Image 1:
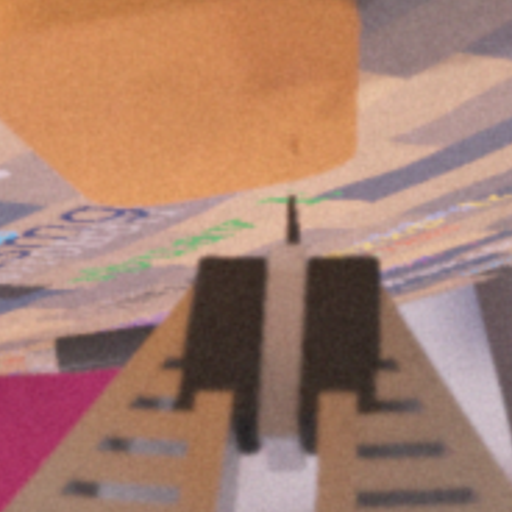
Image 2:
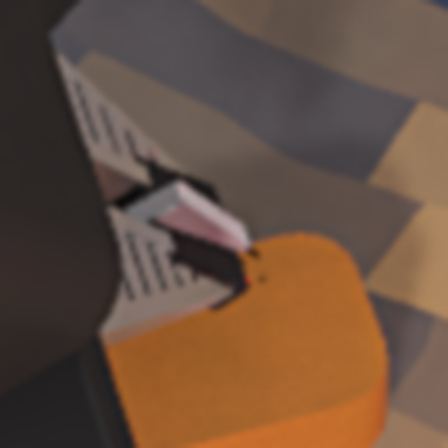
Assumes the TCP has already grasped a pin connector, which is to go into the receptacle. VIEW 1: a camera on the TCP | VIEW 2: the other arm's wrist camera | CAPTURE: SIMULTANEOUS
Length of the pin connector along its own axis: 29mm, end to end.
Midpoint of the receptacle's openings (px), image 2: (246, 281)
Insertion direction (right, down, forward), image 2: [-0.06, 0.55, 0.83]
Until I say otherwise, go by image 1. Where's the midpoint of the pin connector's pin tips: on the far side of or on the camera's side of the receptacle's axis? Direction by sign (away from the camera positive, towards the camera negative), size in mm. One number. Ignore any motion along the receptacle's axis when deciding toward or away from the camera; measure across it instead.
-1
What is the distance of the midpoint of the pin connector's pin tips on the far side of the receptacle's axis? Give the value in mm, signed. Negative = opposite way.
-1
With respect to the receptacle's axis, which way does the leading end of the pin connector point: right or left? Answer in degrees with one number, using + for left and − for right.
-11
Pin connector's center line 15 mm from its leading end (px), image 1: (288, 329)
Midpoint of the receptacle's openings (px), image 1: (297, 146)
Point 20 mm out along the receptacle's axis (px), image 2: (238, 201)
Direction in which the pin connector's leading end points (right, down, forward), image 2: [0.28, 0.23, 0.93]
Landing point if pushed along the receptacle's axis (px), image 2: (245, 291)
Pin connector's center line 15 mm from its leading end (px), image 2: (198, 234)
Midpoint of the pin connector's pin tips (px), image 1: (294, 210)
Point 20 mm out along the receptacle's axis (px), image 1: (333, 321)
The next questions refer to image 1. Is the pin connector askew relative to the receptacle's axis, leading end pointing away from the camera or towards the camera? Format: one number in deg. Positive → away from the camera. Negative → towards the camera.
26
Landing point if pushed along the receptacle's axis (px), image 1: (281, 147)
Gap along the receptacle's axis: 7 mm
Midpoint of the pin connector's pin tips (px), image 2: (242, 262)
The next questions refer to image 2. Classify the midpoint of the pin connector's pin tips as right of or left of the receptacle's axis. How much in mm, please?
0 mm
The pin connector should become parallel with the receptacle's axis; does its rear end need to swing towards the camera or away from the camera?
Away
